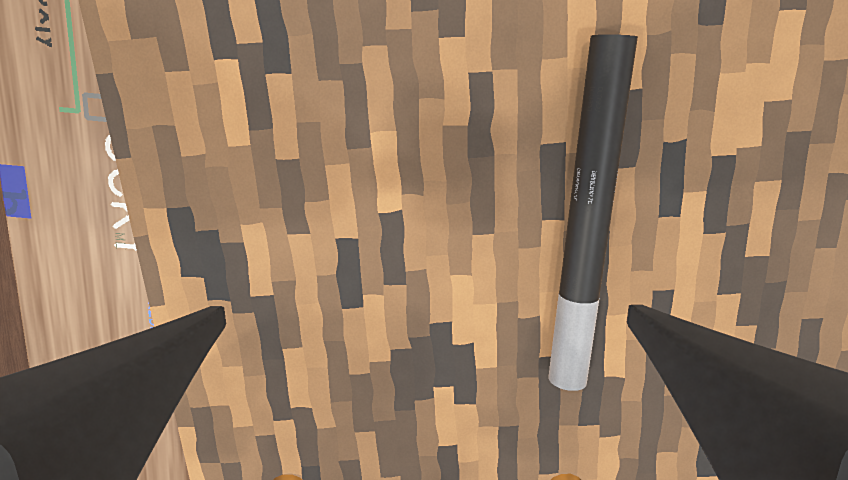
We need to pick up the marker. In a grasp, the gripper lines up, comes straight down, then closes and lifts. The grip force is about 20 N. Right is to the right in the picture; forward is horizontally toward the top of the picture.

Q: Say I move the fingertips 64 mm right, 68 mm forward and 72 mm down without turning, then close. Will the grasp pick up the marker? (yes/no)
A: yes
